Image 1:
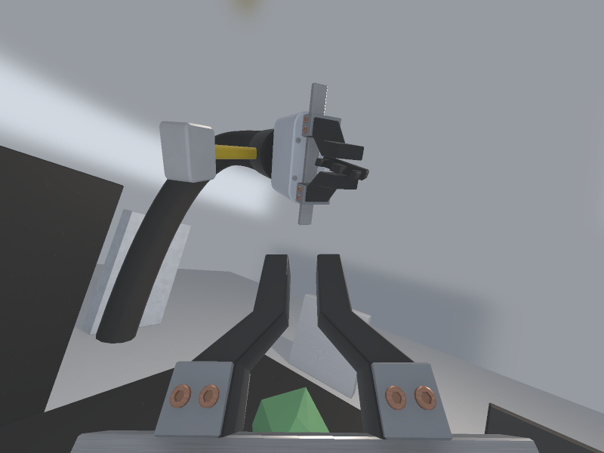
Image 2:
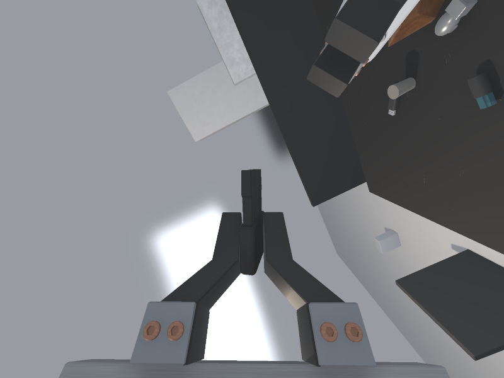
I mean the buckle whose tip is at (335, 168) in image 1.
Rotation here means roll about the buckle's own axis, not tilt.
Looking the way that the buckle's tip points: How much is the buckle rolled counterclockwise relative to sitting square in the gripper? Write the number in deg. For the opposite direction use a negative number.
12
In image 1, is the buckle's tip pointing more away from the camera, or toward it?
Toward
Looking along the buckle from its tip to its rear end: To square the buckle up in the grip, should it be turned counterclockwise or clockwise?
Counterclockwise
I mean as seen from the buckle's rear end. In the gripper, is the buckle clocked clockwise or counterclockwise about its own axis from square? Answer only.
Counterclockwise
